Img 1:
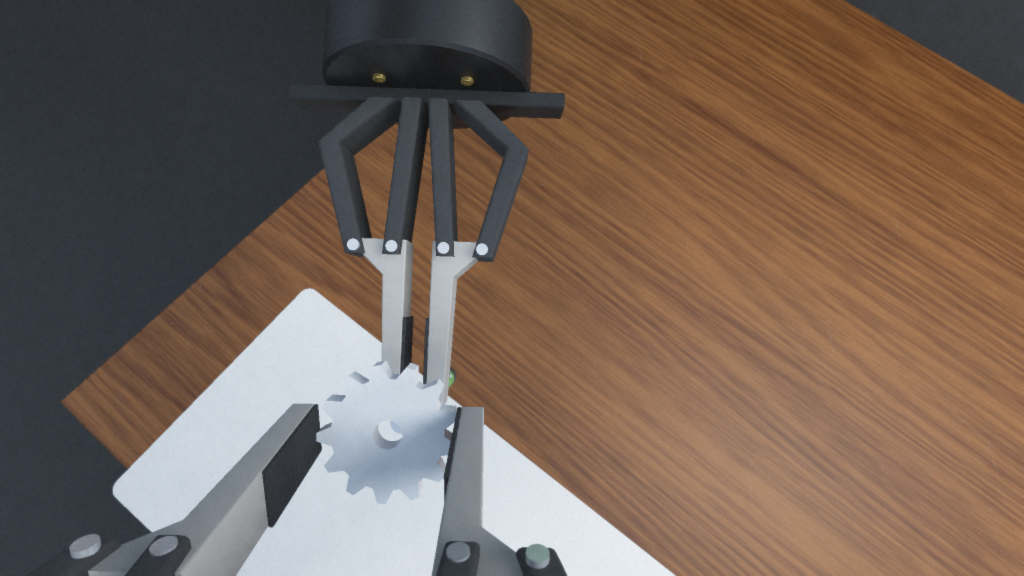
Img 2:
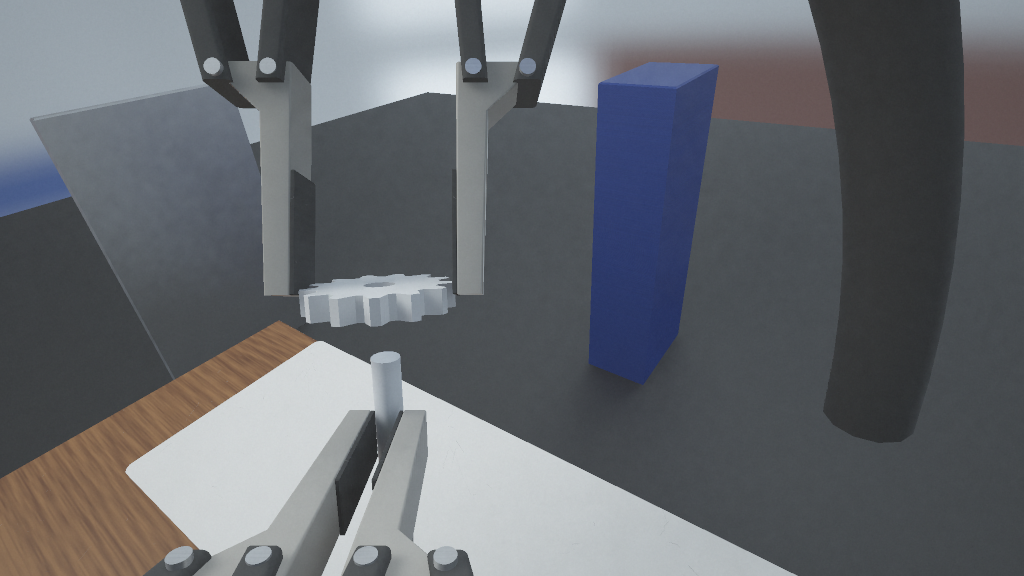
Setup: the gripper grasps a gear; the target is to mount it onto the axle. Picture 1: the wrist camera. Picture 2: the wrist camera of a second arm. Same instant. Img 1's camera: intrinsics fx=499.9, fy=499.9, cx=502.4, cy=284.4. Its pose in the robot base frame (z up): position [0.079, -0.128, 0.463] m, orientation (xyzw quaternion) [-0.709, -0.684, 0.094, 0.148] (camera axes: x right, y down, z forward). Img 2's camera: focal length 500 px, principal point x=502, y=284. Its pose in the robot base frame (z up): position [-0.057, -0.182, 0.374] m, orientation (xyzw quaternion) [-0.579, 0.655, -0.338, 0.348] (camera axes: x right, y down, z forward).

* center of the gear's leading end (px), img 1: x=392, y=427
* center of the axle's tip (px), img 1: x=402, y=421
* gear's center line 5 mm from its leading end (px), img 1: x=389, y=432
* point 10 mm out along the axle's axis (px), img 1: x=396, y=427
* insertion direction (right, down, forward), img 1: [0.01, 0.07, 1.00]
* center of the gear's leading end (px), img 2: x=381, y=308
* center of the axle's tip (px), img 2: x=385, y=357
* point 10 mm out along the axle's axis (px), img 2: x=383, y=326
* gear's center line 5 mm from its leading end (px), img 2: x=379, y=292
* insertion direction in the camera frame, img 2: [0.00, 0.96, 0.27]
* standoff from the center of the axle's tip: 16 mm
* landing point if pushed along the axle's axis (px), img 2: x=384, y=359
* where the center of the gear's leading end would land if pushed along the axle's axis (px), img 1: x=402, y=417

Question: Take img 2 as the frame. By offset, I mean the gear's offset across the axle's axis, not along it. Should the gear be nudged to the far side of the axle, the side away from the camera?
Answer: Yes

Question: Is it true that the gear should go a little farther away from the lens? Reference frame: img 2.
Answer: Yes

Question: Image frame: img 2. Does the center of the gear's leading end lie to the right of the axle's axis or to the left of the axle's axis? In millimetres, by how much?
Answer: 0 mm

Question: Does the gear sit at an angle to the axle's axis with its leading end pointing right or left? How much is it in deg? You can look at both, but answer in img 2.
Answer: 0 degrees

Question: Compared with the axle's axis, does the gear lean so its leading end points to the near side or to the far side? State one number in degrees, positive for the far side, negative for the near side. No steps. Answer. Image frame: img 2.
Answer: -7

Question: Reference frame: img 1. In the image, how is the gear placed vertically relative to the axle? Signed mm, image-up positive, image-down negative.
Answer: +1 mm

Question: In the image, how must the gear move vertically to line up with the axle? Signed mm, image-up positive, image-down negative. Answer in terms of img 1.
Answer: -1 mm
